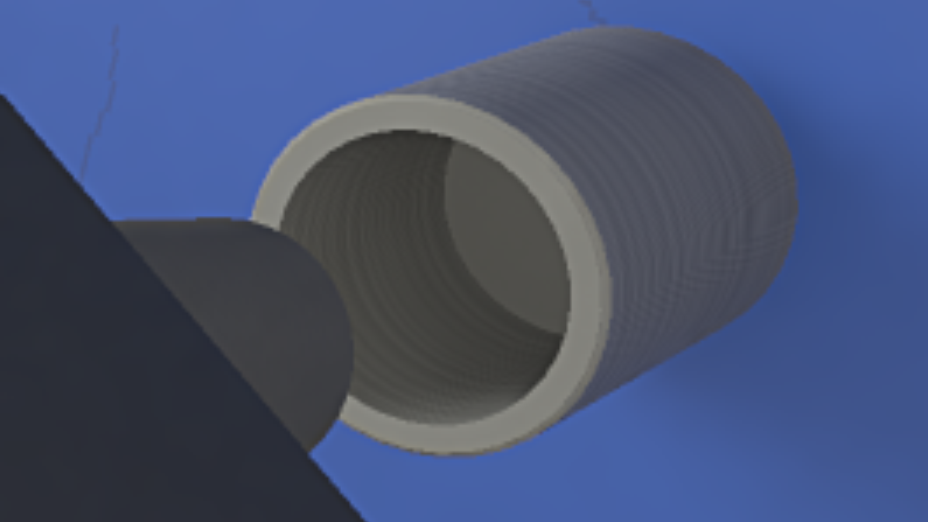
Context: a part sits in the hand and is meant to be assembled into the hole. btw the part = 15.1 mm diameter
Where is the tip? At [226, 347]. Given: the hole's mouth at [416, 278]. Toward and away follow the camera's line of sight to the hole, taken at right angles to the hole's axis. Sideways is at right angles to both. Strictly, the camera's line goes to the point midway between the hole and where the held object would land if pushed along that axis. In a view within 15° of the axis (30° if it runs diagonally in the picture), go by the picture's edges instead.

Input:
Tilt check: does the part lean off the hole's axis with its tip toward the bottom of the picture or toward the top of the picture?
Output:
Down
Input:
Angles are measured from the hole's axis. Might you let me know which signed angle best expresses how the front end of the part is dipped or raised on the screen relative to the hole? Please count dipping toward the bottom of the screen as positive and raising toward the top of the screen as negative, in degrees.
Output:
+8°
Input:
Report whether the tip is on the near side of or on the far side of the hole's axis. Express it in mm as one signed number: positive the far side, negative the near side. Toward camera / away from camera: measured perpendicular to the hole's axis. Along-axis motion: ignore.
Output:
2.2
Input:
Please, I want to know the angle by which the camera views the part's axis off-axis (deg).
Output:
26
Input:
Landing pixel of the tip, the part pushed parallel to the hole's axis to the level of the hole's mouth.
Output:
[380, 279]
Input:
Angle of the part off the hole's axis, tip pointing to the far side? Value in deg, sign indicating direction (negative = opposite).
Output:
8
